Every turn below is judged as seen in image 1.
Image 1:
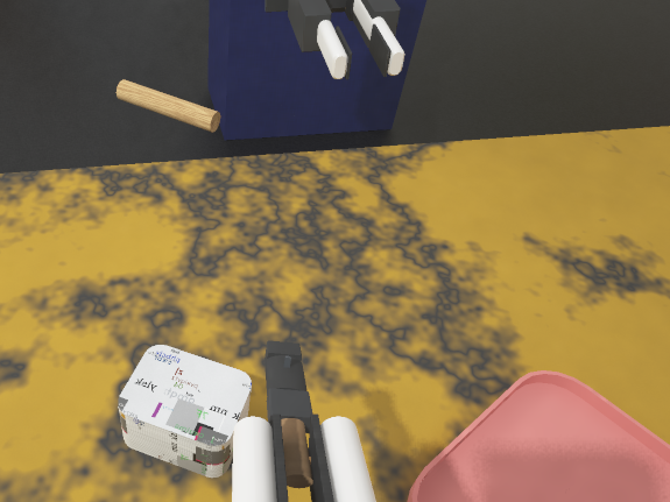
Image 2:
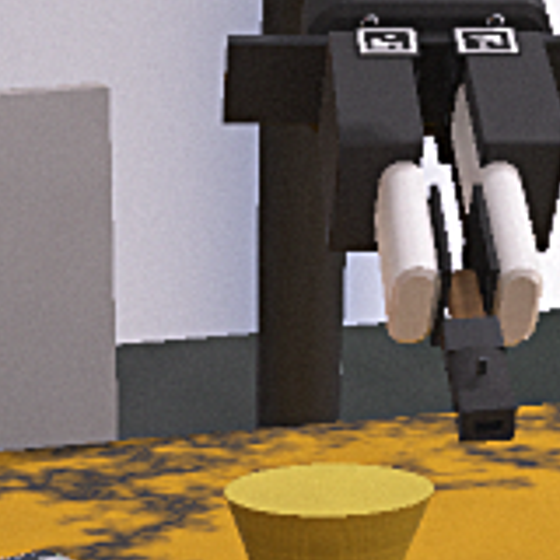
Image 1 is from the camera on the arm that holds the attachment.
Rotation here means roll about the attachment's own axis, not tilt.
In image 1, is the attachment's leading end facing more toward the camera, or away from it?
Away
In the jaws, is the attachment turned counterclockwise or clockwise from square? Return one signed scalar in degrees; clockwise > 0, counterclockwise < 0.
6.0
